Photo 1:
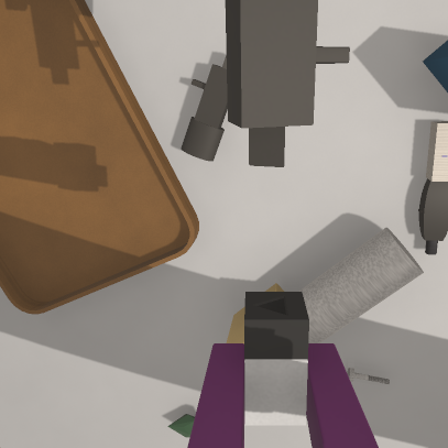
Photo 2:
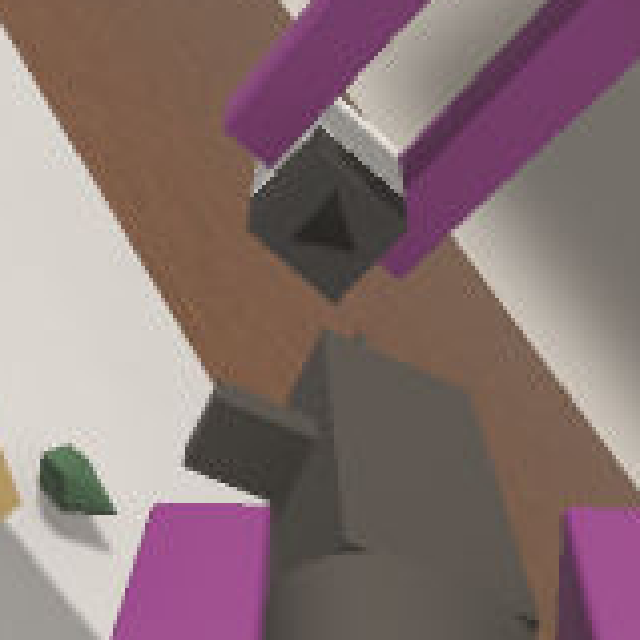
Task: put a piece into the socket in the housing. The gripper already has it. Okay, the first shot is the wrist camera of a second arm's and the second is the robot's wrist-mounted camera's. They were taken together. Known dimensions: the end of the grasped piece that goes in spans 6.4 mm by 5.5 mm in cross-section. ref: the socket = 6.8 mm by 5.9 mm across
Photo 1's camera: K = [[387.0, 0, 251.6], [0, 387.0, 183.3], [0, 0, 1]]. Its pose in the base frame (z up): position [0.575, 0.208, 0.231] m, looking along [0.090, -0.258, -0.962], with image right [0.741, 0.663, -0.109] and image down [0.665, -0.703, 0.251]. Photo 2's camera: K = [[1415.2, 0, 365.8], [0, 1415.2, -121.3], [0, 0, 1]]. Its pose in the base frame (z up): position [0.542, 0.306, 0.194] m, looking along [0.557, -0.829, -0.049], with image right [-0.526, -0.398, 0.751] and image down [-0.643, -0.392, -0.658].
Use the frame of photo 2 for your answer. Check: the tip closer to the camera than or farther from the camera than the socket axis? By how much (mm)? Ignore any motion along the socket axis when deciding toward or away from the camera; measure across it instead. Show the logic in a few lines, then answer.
Photo 2: tip at [361, 370], socket at [327, 229]
Photo 1: tip at [268, 164], socket at [275, 304]
Let g be the gap along the axis, d the offset away from photo 2's camera, and s the offset to the right in photo 2
s ≈ 2.9 mm
In photo 2 it looks 11.2 mm out along the axis: 0.4 g + 0.92 d - 0.02 s = 11.2
In photo 1 it looks 24.3 mm out along the axis: 0.87 g + 0.33 d - 0.36 s = 24.3
Solving: g = 29.3 mm, d = -0.5 mm
=> 0.5 mm closer
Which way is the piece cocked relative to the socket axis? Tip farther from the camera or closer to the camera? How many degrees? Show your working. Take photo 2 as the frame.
Tip at [361, 370]
30 mm back along its center line: [397, 599]
If it were straight, that would be at [371, 622]
The difference has a component of 21.4 px closer to the camera
At about 14.78 px/mm, that's 21.4 / 14.78 = 1.4 mm
Its rear end leans asin(1.4 / 30) = 3° that way, so its tip points farther from the camera
=> 3 degrees farther
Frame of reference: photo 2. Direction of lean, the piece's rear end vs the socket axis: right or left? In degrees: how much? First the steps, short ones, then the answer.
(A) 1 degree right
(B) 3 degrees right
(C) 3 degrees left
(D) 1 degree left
Tip at [361, 370]
30 mm back along its center line: [397, 599]
If it were straight, that would be at [371, 622]
The difference has a component of 25.6 px right
At about 16.45 px/mm, that's 25.6 / 16.45 = 1.6 mm
Its rear end leans asin(1.6 / 30) = 3° that way, so its tip points left
=> B
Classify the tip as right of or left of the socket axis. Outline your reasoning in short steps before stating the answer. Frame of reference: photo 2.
Tip at [361, 370], socket at [327, 229]
Gap along the axis ≈ 29.3 mm
Pushed straight in, it lands at [355, 224]
Its miss has a component of 28.3 px right
Scale that way ≈ 9.79 px/mm
Offset = 28.3 / 9.79 = 2.9 mm
=> Right
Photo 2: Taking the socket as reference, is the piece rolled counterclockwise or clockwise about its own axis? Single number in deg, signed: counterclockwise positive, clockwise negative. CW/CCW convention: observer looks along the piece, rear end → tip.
16
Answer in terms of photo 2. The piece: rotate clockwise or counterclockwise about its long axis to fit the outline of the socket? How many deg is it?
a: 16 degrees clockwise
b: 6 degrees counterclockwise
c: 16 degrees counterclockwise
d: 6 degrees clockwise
a
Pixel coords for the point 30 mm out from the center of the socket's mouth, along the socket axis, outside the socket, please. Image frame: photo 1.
[277, 158]
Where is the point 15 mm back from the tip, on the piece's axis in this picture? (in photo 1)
[269, 78]
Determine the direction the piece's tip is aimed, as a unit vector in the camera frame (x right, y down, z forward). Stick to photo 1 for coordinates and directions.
[0.00, 0.96, 0.28]
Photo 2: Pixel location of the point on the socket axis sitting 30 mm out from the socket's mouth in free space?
[326, 381]
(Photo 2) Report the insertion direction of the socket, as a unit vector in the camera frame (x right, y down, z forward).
[-0.02, -0.17, 0.99]
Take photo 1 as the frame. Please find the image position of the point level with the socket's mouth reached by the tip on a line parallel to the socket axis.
[267, 311]
